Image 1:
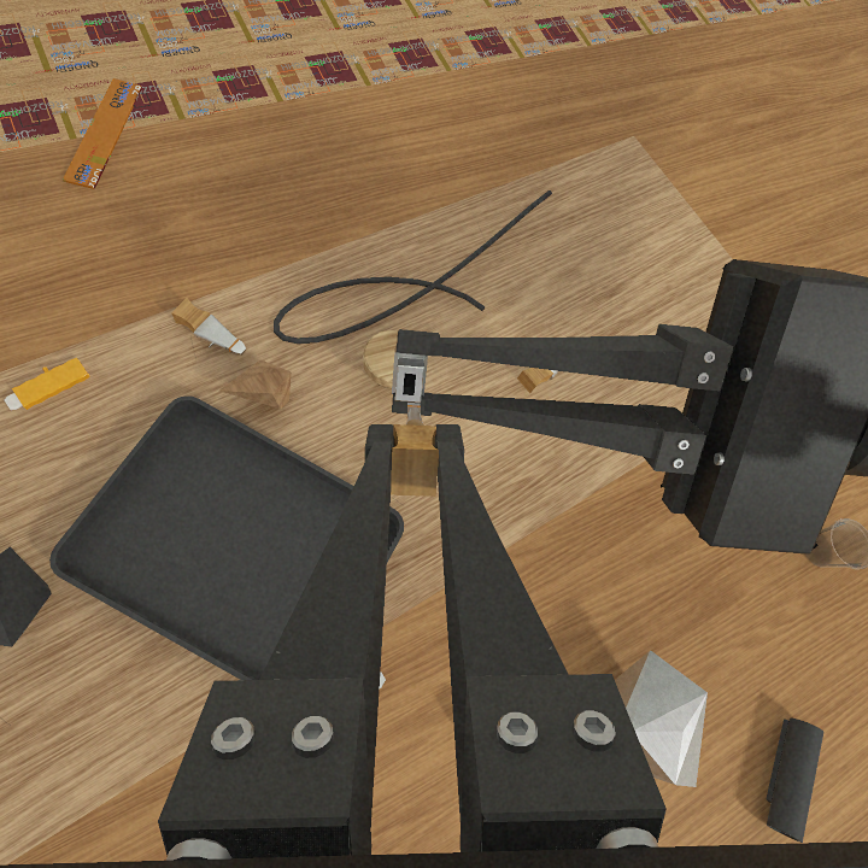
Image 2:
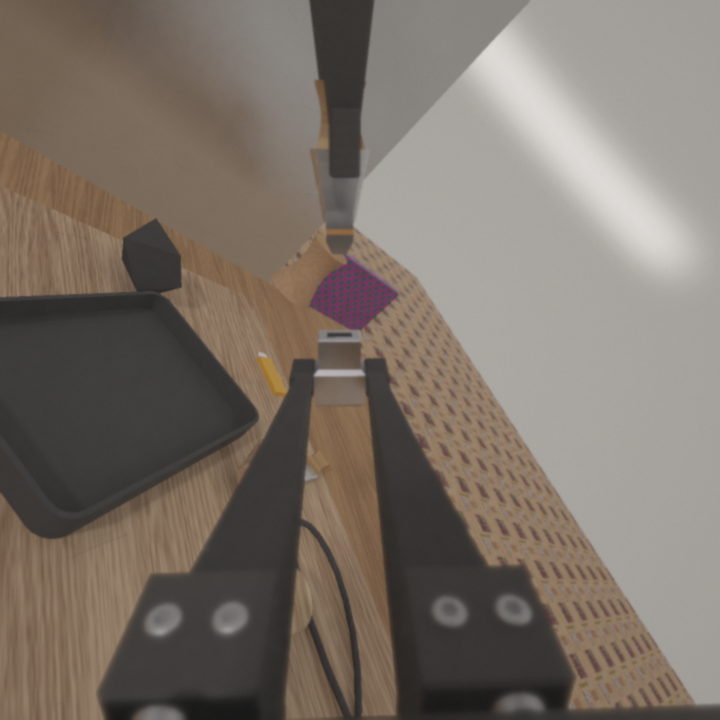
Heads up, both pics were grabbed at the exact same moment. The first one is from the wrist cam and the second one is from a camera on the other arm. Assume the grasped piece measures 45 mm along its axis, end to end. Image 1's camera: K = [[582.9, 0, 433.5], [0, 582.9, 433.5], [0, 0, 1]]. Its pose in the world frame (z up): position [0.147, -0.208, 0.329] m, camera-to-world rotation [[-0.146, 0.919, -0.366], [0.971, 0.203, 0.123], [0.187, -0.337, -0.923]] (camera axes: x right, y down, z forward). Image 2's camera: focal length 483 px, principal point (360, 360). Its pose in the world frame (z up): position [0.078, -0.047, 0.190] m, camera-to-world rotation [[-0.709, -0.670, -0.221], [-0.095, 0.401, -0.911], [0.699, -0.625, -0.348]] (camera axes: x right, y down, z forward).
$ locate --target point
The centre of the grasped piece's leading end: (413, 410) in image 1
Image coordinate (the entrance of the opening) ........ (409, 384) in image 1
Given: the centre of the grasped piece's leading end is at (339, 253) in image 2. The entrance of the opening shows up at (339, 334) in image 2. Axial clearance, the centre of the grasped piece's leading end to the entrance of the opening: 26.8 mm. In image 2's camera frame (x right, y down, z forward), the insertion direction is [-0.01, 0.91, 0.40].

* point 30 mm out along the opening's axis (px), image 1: (408, 414)
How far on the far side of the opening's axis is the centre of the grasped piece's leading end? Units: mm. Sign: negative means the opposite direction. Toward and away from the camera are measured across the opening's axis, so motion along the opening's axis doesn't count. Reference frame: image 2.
-1.4
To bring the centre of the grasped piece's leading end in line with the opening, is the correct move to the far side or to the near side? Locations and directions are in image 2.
far side
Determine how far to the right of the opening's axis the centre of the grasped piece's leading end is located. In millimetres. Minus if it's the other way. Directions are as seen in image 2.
+0.1
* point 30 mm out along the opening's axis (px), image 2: (339, 242)
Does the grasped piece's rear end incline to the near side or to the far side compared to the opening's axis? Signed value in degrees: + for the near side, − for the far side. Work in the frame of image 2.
0
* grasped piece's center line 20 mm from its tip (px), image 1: (413, 434)
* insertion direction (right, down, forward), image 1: [-0.03, -0.39, 0.92]
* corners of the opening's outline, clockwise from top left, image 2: (326, 332), (352, 332), (352, 337), (326, 337)
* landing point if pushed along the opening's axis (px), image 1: (413, 384)
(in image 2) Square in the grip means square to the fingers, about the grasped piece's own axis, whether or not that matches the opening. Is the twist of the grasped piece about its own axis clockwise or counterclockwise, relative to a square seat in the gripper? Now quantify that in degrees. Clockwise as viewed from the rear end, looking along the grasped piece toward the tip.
clockwise, 3°
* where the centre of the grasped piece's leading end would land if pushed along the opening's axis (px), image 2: (339, 336)
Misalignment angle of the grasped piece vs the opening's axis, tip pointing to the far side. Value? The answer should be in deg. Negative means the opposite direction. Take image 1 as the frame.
0
